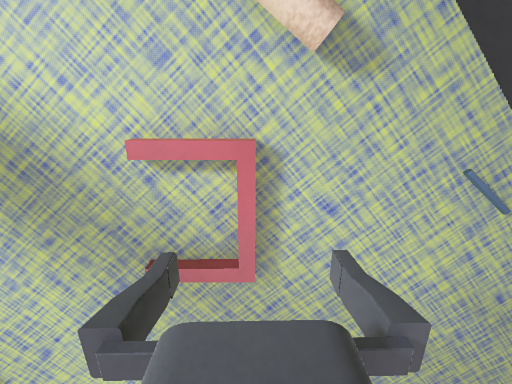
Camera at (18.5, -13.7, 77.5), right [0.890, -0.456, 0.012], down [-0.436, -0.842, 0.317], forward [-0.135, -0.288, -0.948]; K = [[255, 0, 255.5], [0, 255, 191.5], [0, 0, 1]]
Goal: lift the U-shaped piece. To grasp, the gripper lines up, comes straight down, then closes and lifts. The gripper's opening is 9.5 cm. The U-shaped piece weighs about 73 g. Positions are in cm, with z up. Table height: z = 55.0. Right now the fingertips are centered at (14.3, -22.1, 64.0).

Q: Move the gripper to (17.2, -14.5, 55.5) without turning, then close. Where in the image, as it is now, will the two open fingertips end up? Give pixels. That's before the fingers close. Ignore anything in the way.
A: (187, 123) and (300, 122)

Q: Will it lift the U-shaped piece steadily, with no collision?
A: No.

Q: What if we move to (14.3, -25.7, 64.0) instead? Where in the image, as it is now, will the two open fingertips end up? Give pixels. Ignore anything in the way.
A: (208, 308) and (351, 305)

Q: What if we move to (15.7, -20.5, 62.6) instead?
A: (189, 226) and (336, 224)

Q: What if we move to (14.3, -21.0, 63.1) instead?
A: (172, 245) and (320, 243)

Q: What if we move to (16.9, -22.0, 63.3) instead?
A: (216, 243) and (365, 241)

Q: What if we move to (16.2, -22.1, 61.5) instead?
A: (211, 234) and (346, 232)

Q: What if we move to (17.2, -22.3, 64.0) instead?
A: (221, 250) and (376, 248)

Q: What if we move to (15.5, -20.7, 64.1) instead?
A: (181, 241) and (341, 239)

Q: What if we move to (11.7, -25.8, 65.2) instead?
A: (170, 338) and (320, 335)
